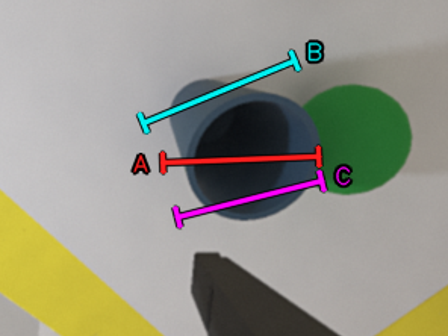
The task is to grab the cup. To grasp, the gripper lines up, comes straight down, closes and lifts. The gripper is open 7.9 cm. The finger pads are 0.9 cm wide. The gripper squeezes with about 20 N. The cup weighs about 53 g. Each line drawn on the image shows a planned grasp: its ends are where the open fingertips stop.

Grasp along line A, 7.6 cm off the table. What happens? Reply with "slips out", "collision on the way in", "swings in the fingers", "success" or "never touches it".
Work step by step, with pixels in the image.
Open fingertips: (162, 162) and (318, 156)
Way in: clear.
The fingers overlap it by 2.3 cm from their tips.
Width at the pads: 5.9 cm
Once gripped, the pads press on it about 5° from head-on.
Weight: about 53 g
Center of mass: (223, 132), 0.7 cm horizontally from the middle of where it's gripped
The pads can hold that.
Answer: success
